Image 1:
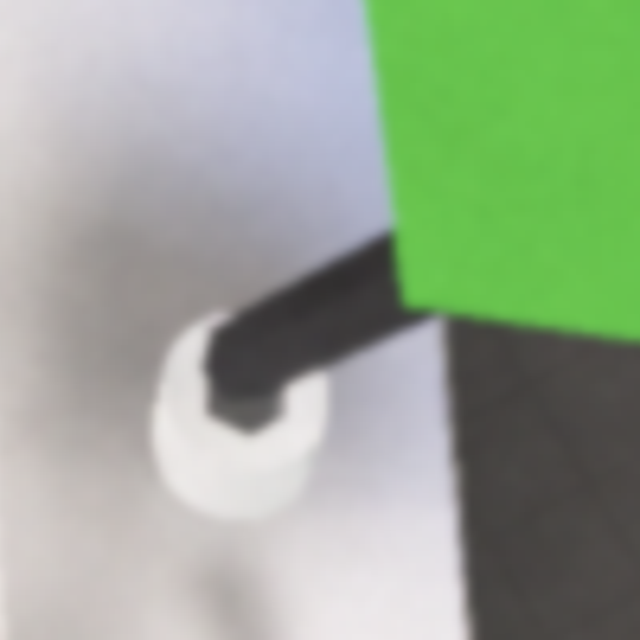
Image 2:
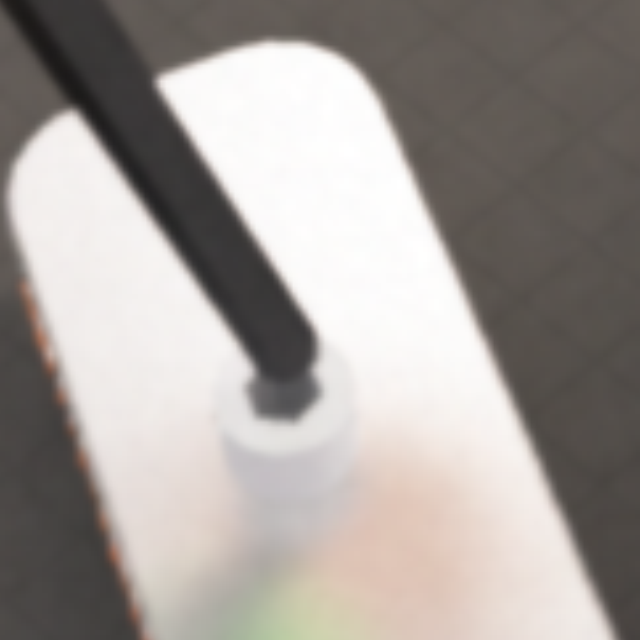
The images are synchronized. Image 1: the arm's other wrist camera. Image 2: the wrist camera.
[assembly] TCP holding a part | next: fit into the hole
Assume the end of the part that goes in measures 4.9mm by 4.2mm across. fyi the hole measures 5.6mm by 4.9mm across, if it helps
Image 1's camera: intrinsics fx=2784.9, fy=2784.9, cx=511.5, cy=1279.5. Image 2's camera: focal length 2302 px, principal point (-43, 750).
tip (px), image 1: (236, 363)
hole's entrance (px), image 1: (245, 392)
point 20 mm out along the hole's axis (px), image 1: (284, 216)
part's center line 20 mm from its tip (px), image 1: (386, 287)
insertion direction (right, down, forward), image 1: [-0.19, 0.13, 0.97]
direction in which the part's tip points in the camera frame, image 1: [-0.46, -0.10, 0.88]
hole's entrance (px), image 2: (283, 390)
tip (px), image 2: (292, 358)
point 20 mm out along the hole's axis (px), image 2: (258, 216)
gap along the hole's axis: 3.6 mm
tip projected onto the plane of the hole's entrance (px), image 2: (295, 386)
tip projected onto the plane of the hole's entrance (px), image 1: (230, 391)

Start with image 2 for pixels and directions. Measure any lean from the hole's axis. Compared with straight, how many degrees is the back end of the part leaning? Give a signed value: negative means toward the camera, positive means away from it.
+11°

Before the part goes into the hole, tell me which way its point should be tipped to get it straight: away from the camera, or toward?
Away

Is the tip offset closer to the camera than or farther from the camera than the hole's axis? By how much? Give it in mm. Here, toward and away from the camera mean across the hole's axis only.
farther, 0.1 mm

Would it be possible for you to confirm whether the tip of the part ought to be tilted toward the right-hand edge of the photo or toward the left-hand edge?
It ought to be tilted toward the left-hand edge.

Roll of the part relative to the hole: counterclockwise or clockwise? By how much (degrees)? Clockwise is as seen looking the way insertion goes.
clockwise, 15°

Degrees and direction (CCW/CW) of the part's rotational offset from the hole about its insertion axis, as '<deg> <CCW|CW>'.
15 CW

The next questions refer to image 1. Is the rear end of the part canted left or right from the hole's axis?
right

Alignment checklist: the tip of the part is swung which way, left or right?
left

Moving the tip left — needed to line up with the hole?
no

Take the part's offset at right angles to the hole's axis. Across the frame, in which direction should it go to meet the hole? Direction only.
right
